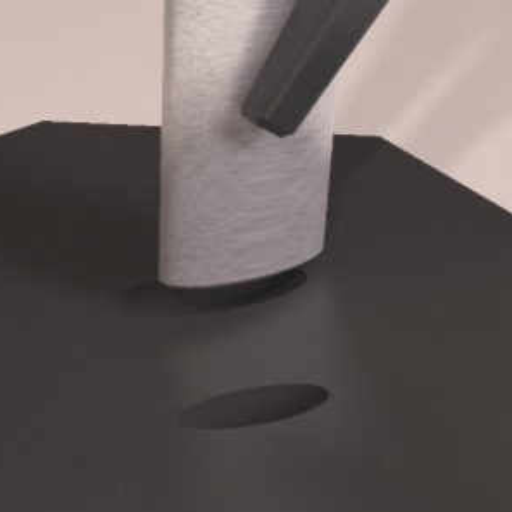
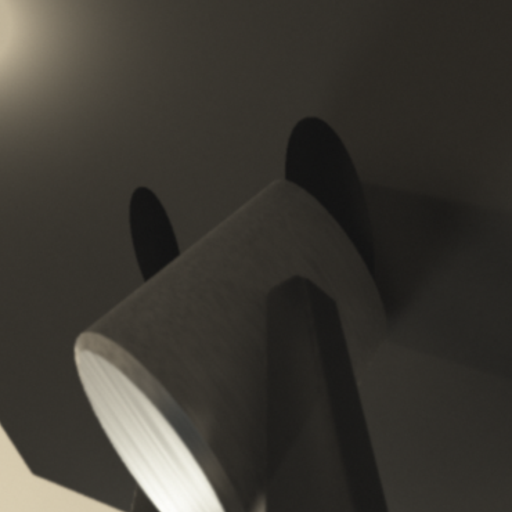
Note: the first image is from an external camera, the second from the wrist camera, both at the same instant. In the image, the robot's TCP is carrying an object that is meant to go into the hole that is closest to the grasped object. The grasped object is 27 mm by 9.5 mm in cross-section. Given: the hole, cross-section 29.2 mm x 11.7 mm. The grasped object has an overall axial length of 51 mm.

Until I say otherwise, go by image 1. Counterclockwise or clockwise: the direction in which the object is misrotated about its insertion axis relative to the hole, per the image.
counterclockwise
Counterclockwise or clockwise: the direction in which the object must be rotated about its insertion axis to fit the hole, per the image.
clockwise
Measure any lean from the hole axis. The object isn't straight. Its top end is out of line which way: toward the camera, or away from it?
away
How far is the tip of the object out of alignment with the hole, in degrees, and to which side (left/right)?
7 degrees, left
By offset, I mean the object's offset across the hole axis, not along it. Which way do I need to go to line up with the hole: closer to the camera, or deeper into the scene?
Closer to the camera.
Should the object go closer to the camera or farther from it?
Closer
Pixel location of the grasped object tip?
[243, 268]
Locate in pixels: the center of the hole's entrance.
[209, 290]
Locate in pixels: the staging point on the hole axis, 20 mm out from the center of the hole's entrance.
[196, 168]
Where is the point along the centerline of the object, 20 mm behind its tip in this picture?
[249, 142]
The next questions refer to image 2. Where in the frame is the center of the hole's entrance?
[329, 220]
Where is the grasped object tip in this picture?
[330, 260]
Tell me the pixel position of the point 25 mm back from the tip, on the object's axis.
[265, 338]
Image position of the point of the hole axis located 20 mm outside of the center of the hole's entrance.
[272, 253]
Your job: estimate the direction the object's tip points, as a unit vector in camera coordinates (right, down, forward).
[0.40, -0.39, 0.83]
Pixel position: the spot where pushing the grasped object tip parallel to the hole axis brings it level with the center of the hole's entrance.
[337, 256]
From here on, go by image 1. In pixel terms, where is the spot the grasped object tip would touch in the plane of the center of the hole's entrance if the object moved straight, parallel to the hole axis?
[244, 284]
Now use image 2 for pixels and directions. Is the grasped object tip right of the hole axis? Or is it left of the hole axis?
right
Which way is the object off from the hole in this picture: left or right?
right
